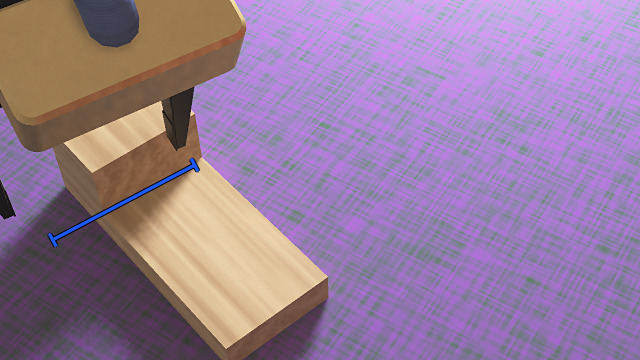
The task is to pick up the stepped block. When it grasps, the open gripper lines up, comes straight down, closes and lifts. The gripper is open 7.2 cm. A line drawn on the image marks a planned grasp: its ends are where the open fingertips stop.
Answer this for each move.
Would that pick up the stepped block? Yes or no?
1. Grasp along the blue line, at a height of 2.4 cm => No
